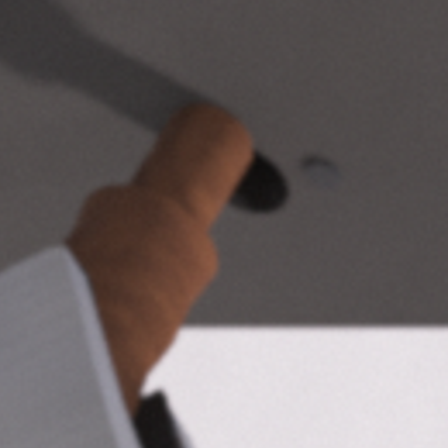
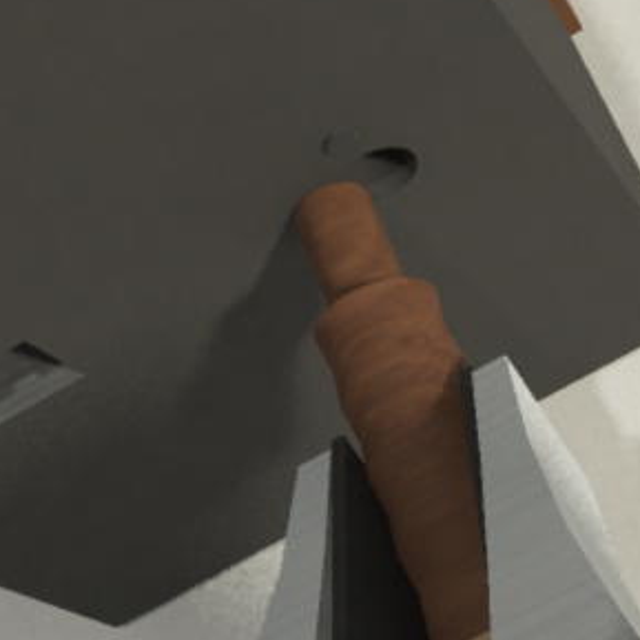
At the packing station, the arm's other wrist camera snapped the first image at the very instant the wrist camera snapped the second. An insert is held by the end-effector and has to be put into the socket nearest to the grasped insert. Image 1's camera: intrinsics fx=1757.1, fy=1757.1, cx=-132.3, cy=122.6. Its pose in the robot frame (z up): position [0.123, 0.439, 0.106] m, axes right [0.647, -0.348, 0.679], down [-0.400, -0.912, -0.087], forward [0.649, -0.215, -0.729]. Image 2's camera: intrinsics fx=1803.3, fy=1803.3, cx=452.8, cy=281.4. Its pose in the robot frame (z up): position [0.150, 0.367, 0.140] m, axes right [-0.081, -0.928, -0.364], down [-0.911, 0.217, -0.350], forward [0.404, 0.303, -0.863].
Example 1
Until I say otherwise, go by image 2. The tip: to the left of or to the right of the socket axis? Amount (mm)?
left, 3 mm
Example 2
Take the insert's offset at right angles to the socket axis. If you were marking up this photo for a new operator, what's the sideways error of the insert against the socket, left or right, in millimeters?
Left, 3 mm
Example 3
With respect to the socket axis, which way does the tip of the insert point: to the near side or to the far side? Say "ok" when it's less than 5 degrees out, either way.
ok
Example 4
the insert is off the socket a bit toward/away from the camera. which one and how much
away, 1 mm
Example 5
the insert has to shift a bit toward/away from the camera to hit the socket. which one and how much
toward, 1 mm
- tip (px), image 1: (212, 135)
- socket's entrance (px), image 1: (243, 178)
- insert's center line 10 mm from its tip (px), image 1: (139, 254)
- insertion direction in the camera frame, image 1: [0.51, -0.65, 0.56]
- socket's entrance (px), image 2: (376, 175)
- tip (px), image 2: (330, 205)
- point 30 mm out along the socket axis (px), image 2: (553, 589)
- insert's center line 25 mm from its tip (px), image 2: (468, 543)
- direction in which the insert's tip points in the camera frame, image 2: [-0.35, -0.81, 0.48]
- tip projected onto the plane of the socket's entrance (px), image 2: (330, 203)
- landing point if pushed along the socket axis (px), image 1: (213, 133)
